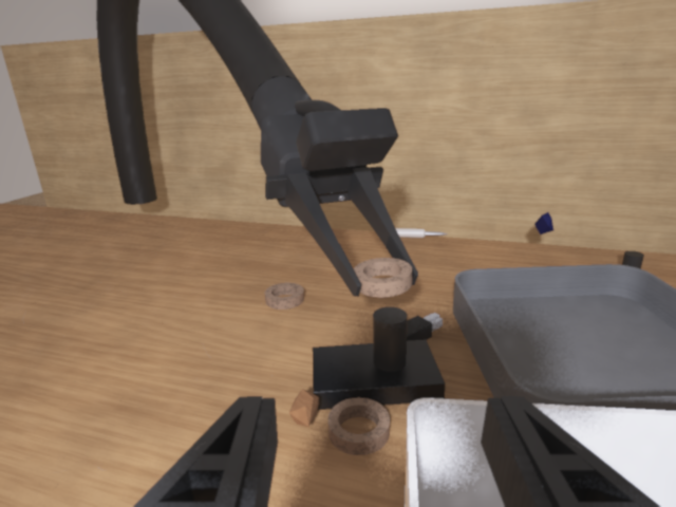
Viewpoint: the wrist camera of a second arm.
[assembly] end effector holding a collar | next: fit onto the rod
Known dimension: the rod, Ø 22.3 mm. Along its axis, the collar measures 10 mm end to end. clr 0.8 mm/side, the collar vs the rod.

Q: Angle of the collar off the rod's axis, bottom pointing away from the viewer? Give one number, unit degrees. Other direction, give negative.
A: 1
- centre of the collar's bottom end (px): [383, 283]
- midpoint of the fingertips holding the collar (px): [387, 285]
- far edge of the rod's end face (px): [389, 306]
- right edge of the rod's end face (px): [407, 315]
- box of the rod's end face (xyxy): [372, 306, 407, 323]
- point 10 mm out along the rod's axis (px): [390, 301]
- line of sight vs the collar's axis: 63°
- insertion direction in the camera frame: [0.04, 0.93, 0.38]
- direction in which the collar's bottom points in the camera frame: [0.08, 0.92, 0.39]
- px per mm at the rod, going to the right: 1.5
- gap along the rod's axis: 23.0 mm
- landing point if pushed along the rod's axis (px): [383, 315]
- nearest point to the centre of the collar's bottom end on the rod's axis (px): [390, 283]
